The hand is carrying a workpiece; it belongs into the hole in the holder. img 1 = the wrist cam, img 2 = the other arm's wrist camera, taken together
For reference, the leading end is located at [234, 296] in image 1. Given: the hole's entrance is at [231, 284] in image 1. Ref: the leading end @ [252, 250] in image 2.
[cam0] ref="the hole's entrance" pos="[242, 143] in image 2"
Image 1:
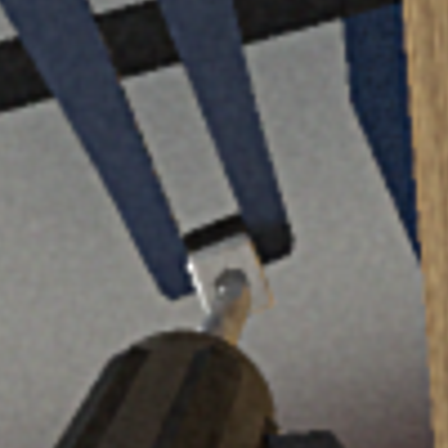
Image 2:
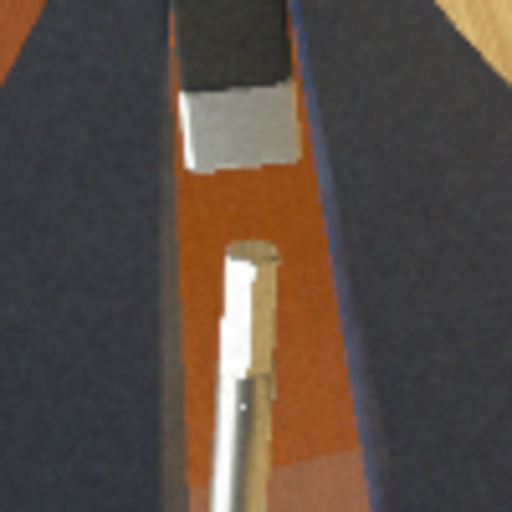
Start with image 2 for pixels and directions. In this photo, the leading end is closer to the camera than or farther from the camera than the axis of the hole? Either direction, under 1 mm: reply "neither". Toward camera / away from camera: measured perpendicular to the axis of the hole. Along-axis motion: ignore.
neither
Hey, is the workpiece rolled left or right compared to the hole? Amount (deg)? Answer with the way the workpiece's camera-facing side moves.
Hard to tell from this view: probably between 16 deg left and 14 deg right. I'd look again from closer, or from another side.
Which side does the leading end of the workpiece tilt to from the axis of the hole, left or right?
Right
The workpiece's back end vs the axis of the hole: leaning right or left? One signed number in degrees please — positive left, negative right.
+8
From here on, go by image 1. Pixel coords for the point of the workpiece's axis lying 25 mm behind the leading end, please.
[214, 345]
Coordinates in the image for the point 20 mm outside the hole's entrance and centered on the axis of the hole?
[239, 313]
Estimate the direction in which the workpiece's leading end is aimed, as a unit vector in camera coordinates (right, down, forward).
[0.11, -0.27, 0.96]
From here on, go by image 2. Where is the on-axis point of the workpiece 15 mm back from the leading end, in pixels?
[242, 419]
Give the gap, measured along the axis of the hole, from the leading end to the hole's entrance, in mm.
9
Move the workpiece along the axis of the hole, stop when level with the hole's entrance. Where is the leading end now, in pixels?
[242, 144]
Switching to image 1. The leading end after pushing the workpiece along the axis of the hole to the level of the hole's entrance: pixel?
[231, 284]
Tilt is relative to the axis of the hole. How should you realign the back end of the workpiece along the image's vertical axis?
Tilt it up
